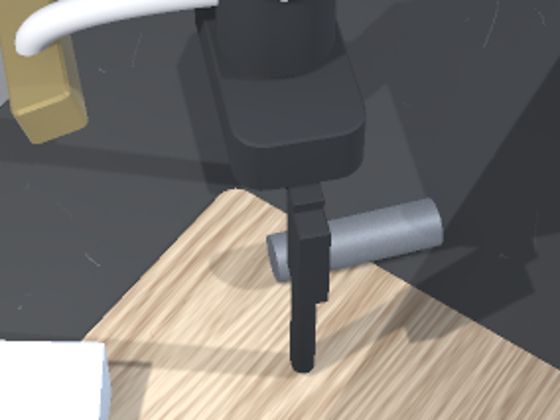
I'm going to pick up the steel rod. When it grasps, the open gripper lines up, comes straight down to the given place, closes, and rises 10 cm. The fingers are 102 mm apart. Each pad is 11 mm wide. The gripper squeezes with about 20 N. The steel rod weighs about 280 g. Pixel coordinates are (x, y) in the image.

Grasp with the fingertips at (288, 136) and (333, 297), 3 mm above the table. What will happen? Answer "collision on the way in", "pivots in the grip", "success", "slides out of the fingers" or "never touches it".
success
